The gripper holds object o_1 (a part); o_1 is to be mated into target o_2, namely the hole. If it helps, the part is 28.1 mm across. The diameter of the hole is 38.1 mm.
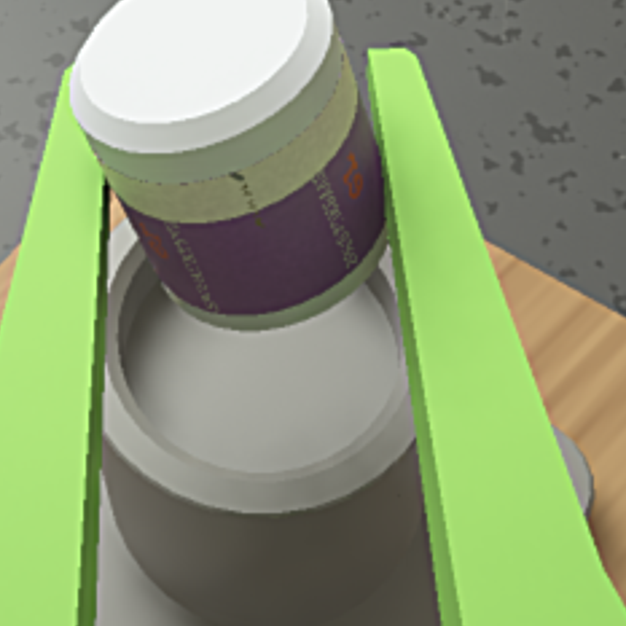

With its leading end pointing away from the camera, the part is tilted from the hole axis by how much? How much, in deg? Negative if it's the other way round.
-10
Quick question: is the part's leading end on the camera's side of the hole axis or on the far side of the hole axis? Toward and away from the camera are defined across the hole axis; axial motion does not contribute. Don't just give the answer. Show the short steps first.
Leading end at (278, 235), hole at (258, 320)
Gap along the axis ≈ 28.9 mm
Pushed straight in, it lands at (280, 356)
Its miss has a component of 36.8 px towards the camera
Scale that way ≈ 7.19 px/mm
Offset = 36.8 / 7.19 = 5.1 mm
=> camera's side
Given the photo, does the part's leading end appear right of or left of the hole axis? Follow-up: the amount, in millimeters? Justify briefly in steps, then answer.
Leading end at (278, 235), hole at (258, 320)
Gap along the axis ≈ 28.9 mm
Pushed straight in, it lands at (280, 356)
Its miss has a component of 20.8 px right
Scale that way ≈ 7.63 px/mm
Offset = 20.8 / 7.63 = 2.7 mm
=> right, 2.7 mm
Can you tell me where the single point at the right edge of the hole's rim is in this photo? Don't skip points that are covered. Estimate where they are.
(402, 318)
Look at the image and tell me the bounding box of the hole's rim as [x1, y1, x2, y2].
[116, 197, 402, 466]
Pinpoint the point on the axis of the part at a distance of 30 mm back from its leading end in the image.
(194, 41)
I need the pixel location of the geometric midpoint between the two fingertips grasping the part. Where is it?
(239, 67)
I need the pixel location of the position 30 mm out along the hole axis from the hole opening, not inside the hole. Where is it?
(253, 192)
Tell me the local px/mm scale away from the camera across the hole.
7.0
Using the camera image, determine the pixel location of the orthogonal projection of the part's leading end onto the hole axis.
(253, 197)
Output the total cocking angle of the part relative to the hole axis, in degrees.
18 deg
